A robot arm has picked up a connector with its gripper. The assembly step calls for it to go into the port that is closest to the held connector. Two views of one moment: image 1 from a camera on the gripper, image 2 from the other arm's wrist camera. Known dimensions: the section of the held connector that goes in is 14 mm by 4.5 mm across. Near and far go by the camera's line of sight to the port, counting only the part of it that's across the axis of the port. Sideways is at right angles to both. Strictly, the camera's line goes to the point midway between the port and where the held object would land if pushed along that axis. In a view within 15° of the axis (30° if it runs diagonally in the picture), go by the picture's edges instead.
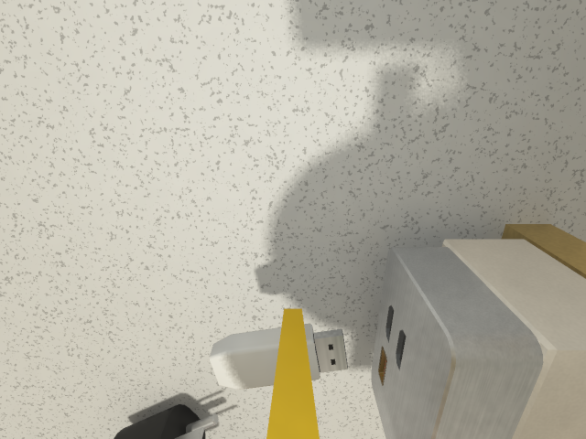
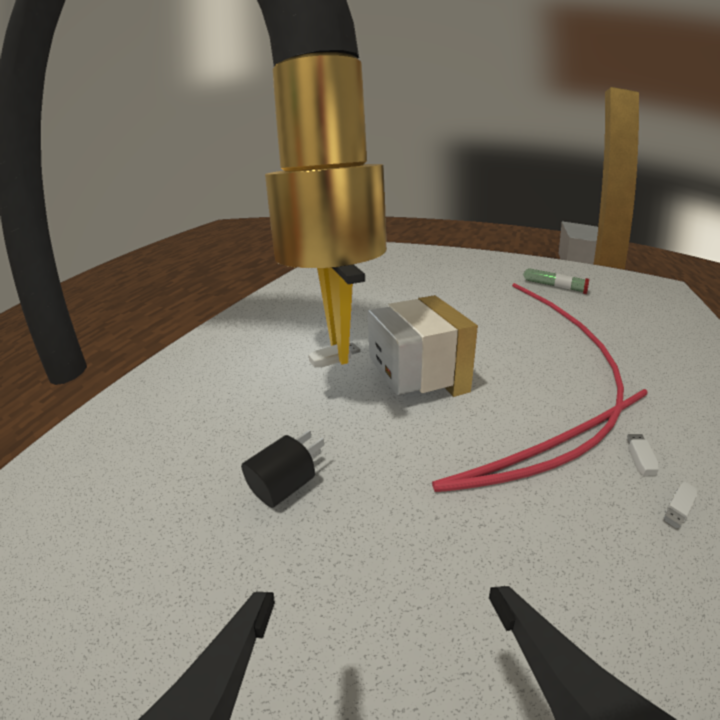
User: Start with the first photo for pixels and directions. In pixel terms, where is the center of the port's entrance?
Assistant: [400, 348]

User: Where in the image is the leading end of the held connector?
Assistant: [344, 347]

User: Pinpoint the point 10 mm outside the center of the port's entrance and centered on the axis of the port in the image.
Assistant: [369, 348]

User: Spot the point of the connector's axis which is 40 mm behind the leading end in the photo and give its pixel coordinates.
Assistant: [219, 363]

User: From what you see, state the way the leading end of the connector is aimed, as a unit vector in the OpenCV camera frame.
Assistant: [0.99, -0.16, -0.06]

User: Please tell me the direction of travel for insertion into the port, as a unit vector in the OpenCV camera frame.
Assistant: [1.00, 0.00, 0.00]

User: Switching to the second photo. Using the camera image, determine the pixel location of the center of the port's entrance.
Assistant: [378, 347]

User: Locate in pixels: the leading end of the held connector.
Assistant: [356, 347]

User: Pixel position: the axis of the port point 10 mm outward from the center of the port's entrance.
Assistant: [367, 349]

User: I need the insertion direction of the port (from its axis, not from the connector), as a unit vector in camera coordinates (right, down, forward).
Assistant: [0.95, -0.20, 0.25]

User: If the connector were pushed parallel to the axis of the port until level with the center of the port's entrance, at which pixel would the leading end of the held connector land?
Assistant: [377, 343]

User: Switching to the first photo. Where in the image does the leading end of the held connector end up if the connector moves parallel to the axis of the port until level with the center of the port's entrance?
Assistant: [403, 347]

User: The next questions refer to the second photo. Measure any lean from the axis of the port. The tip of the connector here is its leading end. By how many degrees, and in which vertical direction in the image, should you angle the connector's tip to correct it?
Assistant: 4.4° down

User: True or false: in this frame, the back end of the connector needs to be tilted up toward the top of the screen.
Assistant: True

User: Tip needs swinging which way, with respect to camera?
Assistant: Toward the camera.

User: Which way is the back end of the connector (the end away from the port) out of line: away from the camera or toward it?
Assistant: Toward it

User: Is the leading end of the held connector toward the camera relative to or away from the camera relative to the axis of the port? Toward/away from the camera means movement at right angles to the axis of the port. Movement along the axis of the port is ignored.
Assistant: Away

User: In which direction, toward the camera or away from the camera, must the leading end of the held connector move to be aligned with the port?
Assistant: Toward
